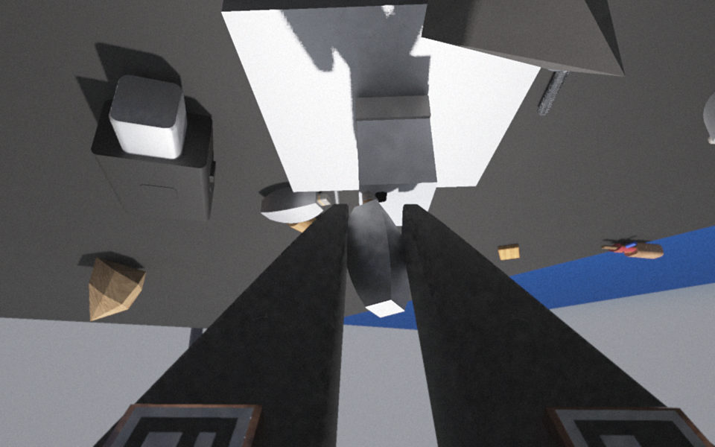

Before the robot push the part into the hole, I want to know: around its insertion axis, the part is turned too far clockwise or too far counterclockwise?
Too far counterclockwise

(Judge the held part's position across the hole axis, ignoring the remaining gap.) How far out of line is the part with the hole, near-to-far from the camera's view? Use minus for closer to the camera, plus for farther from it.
-1.9 mm

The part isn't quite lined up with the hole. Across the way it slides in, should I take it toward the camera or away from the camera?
away

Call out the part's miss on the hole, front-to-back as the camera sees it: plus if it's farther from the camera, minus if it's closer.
-1.9 mm

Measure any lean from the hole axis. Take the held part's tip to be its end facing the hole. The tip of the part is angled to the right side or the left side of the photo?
It is angled to the left side.

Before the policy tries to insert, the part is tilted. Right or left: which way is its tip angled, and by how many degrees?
Left, 4.6 degrees

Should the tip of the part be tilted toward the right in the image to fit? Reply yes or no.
yes

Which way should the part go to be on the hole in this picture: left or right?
right

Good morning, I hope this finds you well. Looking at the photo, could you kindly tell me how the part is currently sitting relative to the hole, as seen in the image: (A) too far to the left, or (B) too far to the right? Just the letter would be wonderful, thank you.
A

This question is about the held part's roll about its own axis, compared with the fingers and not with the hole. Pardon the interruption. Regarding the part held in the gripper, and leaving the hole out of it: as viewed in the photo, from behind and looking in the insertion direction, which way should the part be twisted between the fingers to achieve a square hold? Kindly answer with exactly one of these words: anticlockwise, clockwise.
clockwise

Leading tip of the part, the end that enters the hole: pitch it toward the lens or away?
Toward the lens

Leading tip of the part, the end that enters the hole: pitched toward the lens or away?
Away
